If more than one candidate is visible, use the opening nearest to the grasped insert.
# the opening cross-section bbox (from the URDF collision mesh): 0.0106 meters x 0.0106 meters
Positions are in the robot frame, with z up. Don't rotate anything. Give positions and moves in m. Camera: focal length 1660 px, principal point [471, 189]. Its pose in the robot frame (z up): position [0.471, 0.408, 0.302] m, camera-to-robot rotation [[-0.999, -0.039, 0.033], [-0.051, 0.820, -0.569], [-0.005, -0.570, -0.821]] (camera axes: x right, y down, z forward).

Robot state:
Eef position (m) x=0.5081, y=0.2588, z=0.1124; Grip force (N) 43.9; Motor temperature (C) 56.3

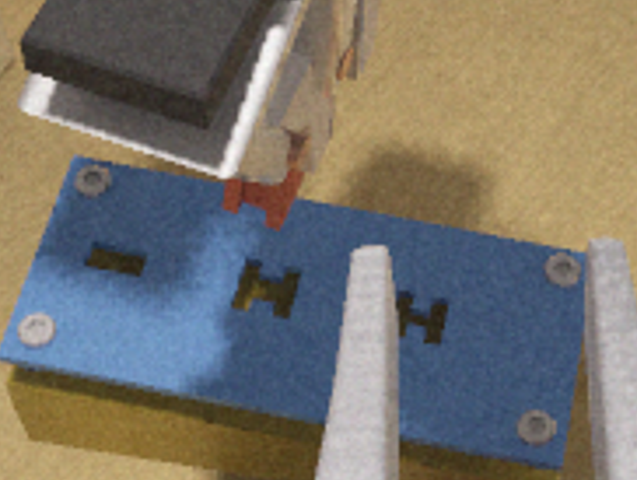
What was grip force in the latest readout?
43.9 N
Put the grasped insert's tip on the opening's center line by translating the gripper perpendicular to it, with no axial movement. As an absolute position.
x=0.5081, y=0.2589, z=0.1124
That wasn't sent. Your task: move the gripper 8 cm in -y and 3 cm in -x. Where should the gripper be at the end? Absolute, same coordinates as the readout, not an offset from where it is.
x=0.4781, y=0.1788, z=0.1124
